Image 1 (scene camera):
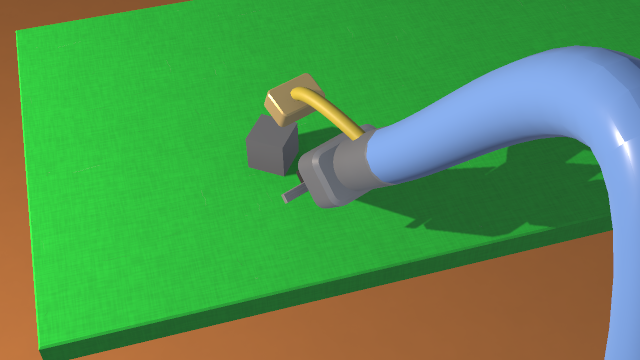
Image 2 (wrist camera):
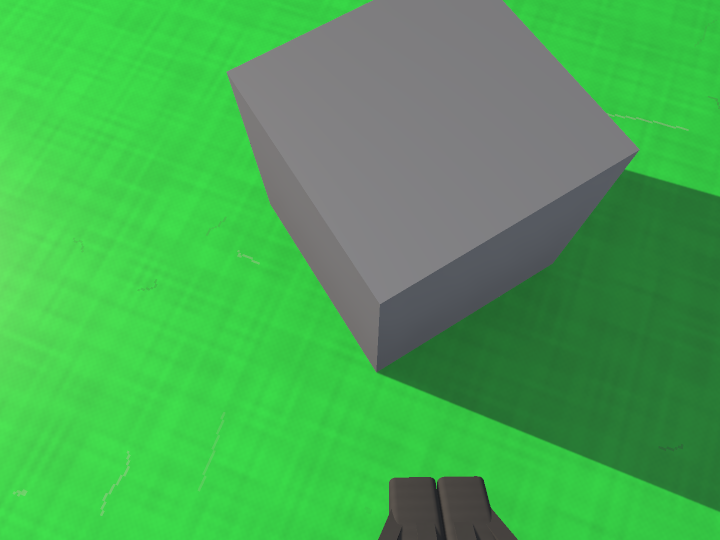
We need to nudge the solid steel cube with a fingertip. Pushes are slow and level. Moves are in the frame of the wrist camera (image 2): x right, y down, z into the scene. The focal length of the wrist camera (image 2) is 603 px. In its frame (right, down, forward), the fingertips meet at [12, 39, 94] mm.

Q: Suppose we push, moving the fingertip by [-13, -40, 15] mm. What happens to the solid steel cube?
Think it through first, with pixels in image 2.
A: The push goes from [434, 523] to [354, 269].
In image 2, it goes mostly up.
The center of mass is at [415, 182]. Projected to the push's height, it's at [413, 200].
The push's line passes left of the center of mass.
Pushing up, left of the center of mass, turns it clockwise.
Answer: It slides, and turns clockwise by about 25° (seen from above).
